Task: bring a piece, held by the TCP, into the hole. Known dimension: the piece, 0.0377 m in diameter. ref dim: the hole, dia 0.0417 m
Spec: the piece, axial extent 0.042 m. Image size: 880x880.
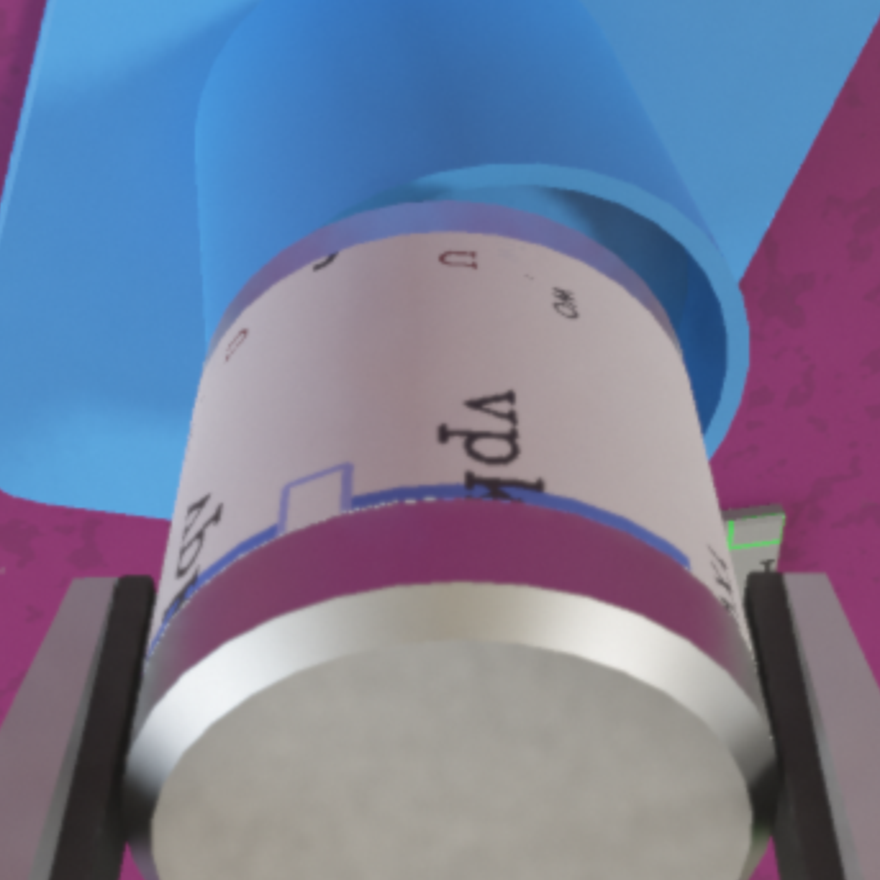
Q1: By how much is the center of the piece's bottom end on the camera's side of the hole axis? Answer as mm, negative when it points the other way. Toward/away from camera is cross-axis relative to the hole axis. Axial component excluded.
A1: 5.5

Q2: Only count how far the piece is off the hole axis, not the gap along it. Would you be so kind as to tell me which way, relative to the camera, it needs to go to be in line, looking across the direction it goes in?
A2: Away from the camera

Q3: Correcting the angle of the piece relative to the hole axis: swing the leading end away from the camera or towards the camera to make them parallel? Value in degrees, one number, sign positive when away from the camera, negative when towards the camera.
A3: -4

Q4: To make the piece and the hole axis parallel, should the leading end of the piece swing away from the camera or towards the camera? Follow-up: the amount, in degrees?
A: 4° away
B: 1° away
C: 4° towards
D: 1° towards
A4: C
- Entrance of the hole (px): (487, 396)
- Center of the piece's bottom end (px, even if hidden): (444, 391)
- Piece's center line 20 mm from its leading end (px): (448, 573)
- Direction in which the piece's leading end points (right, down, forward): [-0.04, -0.54, 0.84]
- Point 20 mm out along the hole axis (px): (536, 572)
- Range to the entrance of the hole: 13.0 cm
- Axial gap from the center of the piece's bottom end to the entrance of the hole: 4.3 mm
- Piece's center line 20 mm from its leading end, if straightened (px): (491, 577)
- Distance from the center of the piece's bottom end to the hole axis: 6.4 mm
